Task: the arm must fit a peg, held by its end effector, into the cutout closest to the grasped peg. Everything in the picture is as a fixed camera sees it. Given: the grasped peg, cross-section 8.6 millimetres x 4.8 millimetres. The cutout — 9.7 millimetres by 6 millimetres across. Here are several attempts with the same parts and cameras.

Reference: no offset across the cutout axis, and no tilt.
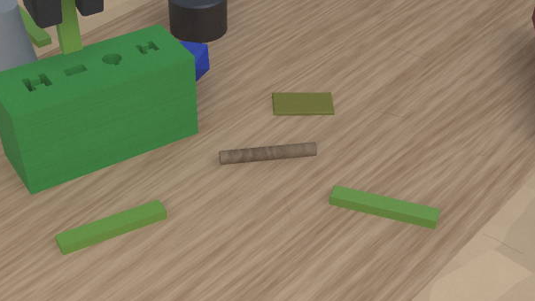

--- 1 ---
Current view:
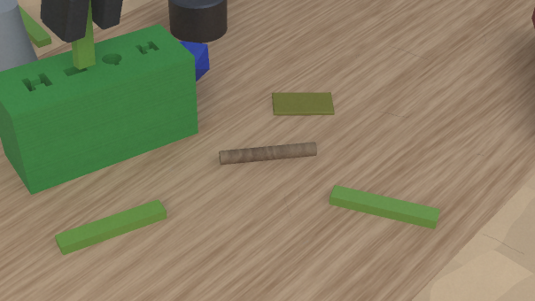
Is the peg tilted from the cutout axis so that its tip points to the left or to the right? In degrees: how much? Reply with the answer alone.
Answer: left, 4°

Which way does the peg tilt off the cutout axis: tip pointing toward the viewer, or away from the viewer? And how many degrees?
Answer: toward, 3°

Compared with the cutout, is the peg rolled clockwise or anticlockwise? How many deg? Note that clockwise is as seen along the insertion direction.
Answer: anticlockwise, 10°

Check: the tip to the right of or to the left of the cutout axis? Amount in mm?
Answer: right, 4.5 mm

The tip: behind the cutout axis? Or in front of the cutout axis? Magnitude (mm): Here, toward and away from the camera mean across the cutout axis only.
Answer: behind, 1.7 mm
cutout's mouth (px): x=75, y=70
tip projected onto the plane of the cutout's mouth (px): x=84, y=66

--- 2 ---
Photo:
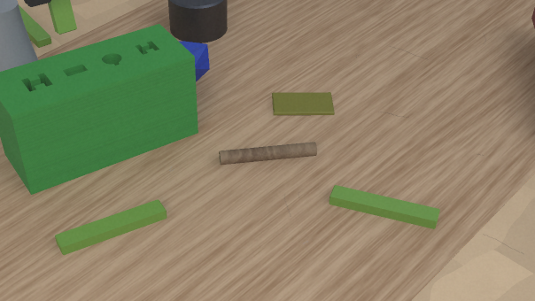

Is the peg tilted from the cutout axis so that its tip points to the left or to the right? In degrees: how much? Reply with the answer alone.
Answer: right, 4°

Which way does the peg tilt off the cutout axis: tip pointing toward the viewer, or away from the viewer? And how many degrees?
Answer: toward, 11°

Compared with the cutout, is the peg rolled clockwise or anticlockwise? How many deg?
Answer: 0°

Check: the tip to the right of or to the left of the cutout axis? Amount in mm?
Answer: left, 0.8 mm

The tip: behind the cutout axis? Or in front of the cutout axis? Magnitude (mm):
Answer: behind, 2.7 mm
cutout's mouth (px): x=75, y=70
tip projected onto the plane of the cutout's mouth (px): x=72, y=67

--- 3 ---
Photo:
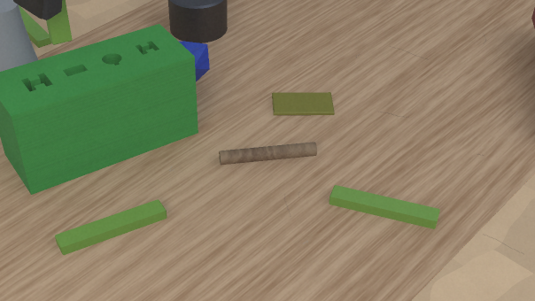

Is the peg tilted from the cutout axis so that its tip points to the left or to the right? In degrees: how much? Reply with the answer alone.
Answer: 0°

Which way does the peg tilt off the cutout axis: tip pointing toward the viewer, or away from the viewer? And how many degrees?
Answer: 0°

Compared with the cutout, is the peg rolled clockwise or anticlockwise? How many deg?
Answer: clockwise, 5°

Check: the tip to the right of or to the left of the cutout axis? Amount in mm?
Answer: left, 3.7 mm

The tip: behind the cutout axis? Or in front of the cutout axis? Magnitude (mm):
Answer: in front, 1.0 mm
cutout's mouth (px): x=75, y=70
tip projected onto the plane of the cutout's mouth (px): x=67, y=72

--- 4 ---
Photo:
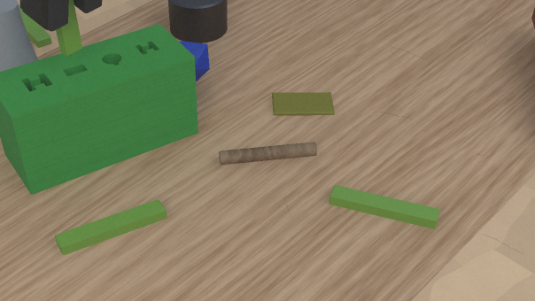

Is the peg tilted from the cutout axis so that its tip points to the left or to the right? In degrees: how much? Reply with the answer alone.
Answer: right, 1°

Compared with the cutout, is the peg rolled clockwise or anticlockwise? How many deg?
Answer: anticlockwise, 14°

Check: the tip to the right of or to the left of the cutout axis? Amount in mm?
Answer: 0.0 mm

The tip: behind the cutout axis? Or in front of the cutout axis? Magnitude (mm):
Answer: 0.0 mm
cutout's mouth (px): x=75, y=70
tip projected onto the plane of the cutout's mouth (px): x=75, y=70
